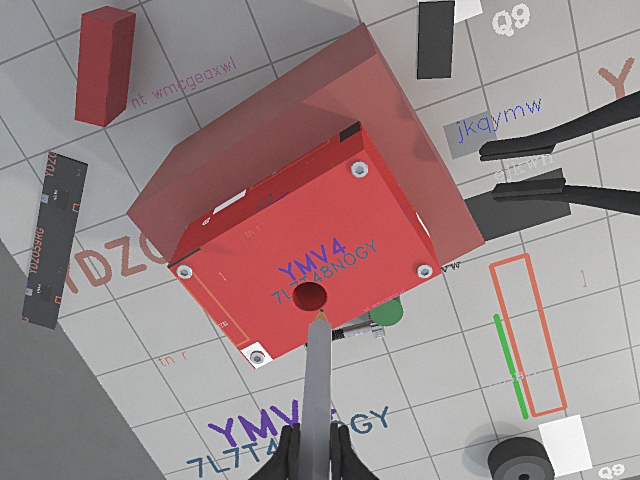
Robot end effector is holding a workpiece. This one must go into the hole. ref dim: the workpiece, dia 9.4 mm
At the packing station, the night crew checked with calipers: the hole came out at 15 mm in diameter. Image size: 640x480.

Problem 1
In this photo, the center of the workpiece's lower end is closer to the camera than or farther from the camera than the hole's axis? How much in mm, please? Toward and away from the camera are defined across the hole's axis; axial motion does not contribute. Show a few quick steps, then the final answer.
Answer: Leading end at (321, 310), hole at (309, 297)
Gap along the axis ≈ 26.9 mm
Pushed straight in, it lands at (322, 274)
Its miss has a component of 23.1 px closer to the camera
Scale that way ≈ 2.01 px/mm
Offset = 23.1 / 2.01 = 11.5 mm
Final answer: 11.5 mm closer
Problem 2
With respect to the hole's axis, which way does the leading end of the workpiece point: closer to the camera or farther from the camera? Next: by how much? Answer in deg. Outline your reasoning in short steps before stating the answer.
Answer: Leading end at (321, 310)
50 mm back along its center line: (317, 395)
If it were straight, that would be at (319, 400)
The difference has a component of 4.7 px closer to the camera
At about 2.51 px/mm, that's 4.7 / 2.51 = 1.9 mm
Its tail end leans asin(1.9 / 50) = 2° that way, so its leading end points farther from the camera
Final answer: 2° farther
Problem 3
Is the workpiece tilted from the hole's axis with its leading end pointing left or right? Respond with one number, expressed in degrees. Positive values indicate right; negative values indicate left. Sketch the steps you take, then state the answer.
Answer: Leading end at (321, 310)
50 mm back along its center line: (317, 395)
If it were straight, that would be at (319, 400)
The difference has a component of 2.4 px left
At about 3.25 px/mm, that's 2.4 / 3.25 = 0.7 mm
Its tail end leans asin(0.7 / 50) = 1° that way, so its leading end points right
Final answer: +1
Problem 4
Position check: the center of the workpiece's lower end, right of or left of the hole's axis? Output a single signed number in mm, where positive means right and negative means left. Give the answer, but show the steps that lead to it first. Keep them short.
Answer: Leading end at (321, 310), hole at (309, 297)
Gap along the axis ≈ 26.9 mm
Pushed straight in, it lands at (322, 274)
Its miss has a component of 11.8 px right
Scale that way ≈ 2.34 px/mm
Offset = 11.8 / 2.34 = 5.0 mm
Final answer: +5.0
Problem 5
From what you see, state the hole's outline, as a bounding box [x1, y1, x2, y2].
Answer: [292, 282, 326, 311]
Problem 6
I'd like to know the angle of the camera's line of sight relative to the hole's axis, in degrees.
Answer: 32
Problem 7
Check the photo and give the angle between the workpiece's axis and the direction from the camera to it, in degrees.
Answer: 32
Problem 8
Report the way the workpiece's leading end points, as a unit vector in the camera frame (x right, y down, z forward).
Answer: [0.03, -0.42, 0.91]
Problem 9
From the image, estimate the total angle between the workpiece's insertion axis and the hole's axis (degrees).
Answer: 2
